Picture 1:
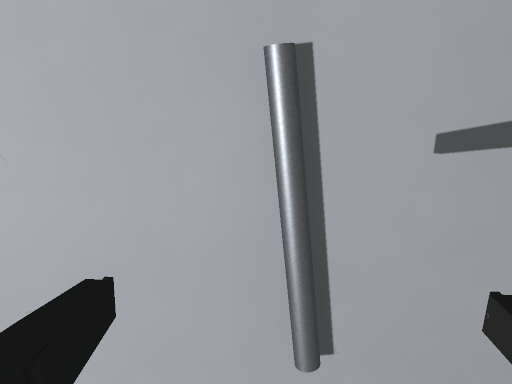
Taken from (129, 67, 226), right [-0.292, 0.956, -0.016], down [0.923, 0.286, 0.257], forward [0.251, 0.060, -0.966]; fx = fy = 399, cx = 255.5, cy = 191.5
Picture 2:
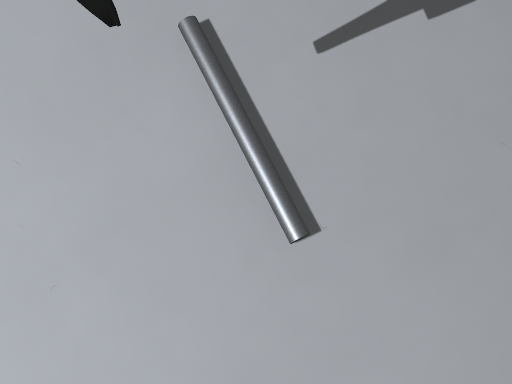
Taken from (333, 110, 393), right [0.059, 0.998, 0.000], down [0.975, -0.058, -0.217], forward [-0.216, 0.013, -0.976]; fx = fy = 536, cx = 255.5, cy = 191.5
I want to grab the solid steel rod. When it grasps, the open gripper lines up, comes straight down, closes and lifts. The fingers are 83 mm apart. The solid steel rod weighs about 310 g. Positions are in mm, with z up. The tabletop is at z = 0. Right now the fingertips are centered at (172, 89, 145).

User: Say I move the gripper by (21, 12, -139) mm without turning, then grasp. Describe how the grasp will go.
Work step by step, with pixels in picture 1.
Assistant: Open fingertips: (213, 210) and (357, 215)
Their height above the table: 6 mm
Way in: clear.
The fingers overlap it by 10 mm from their tips.
Width at the pads: 17 mm
Once gripped, the pads press on it about 5° from head-on.
Weight: about 310 g
Center of mass: (294, 221), 4 mm horizontally from the middle of where it's gripped
The pads can hold that.
Answer: It's held firmly, and lifts cleanly.

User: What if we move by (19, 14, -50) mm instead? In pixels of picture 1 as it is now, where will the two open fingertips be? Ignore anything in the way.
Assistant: (191, 280) and (422, 288)
